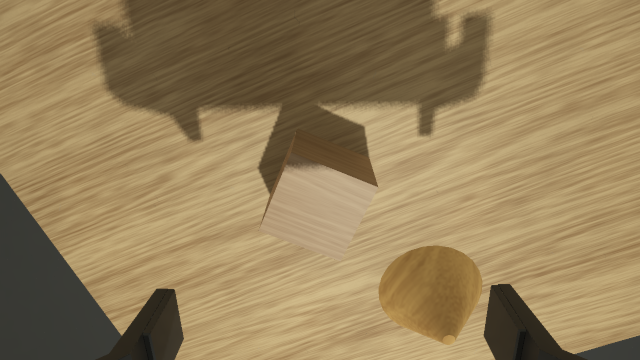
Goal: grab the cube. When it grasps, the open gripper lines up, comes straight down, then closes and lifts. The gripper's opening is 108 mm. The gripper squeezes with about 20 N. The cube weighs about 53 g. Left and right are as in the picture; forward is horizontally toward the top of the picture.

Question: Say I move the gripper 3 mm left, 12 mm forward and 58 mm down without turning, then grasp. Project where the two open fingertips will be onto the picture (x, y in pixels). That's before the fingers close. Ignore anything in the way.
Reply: [211, 212] and [440, 208]

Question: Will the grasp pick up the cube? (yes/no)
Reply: no

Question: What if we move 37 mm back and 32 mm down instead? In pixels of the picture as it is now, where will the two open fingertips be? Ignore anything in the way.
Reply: [213, 332] and [449, 330]

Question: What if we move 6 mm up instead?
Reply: [174, 325] and [492, 321]
